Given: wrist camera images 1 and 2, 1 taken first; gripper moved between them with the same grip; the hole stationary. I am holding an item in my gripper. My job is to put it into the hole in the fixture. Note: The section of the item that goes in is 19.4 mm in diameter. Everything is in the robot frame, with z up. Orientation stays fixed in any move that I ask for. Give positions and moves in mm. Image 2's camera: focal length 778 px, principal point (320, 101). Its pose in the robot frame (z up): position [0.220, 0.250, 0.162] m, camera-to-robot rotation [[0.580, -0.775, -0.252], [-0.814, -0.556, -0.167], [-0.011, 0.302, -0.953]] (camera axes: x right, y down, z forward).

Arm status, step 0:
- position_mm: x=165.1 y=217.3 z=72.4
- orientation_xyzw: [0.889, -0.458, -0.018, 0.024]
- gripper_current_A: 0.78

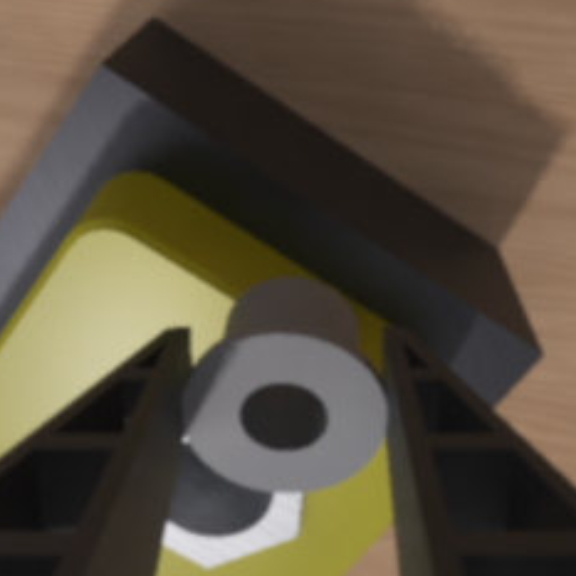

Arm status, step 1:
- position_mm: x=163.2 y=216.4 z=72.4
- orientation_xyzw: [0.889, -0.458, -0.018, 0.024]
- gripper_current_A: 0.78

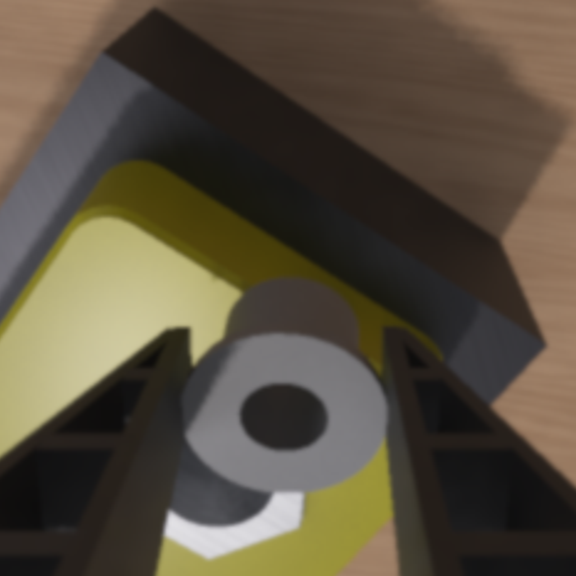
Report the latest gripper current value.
0.78 A
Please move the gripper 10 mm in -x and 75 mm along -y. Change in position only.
x=-10.0 y=-75.0 z=0.0
